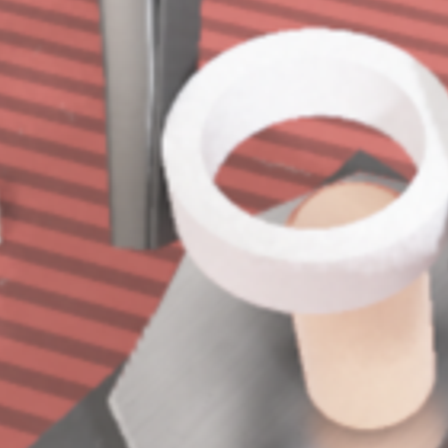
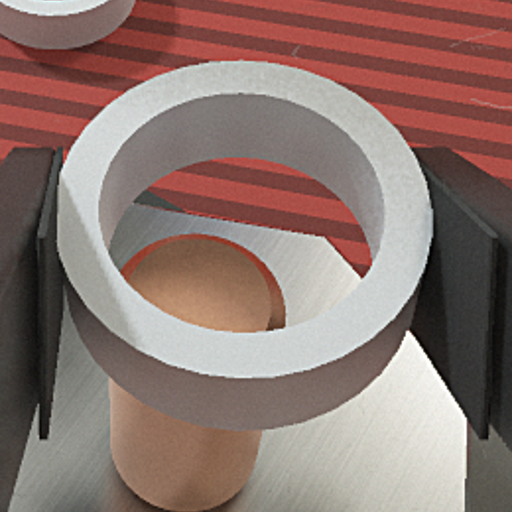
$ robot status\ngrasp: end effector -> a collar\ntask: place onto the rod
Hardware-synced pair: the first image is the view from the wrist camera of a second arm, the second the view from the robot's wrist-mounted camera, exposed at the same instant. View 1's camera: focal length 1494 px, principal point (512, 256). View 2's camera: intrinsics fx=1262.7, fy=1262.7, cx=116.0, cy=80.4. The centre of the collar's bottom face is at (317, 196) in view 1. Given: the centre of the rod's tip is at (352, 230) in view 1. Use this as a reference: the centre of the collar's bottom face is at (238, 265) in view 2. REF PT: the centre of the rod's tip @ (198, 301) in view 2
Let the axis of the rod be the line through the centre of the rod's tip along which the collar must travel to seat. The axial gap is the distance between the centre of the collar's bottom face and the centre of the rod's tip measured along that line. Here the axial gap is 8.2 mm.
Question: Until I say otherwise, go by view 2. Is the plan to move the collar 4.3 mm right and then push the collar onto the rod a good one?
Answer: No. That move goes the wrong way. Swing the collar's tail end 3° right, pivoting on its bottom. Shift the collar 4.3 mm left. Then slide it straight on.
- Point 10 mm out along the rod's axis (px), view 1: (346, 189)
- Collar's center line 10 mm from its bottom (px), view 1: (315, 152)
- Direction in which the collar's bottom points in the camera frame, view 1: [-0.07, 0.57, 0.82]
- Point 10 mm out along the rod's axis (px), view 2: (202, 258)
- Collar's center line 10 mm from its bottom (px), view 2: (240, 218)
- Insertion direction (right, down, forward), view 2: [0.00, 0.63, 0.78]
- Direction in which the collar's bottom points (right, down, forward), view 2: [0.06, 0.63, 0.77]
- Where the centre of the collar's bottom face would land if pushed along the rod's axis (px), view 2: (233, 300)
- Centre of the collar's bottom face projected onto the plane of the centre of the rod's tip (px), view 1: (323, 229)
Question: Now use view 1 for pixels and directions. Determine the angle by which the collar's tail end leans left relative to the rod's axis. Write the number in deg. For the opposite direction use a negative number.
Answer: -3
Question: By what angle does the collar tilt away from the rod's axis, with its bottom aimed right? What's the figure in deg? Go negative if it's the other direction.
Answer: -3
